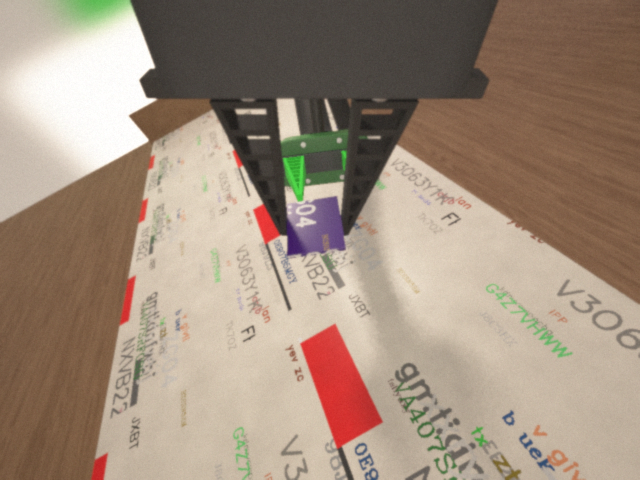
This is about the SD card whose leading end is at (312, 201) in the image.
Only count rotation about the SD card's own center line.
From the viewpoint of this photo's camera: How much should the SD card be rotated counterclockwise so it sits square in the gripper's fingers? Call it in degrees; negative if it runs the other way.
-9
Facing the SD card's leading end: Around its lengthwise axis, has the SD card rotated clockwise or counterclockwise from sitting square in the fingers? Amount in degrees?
9° clockwise
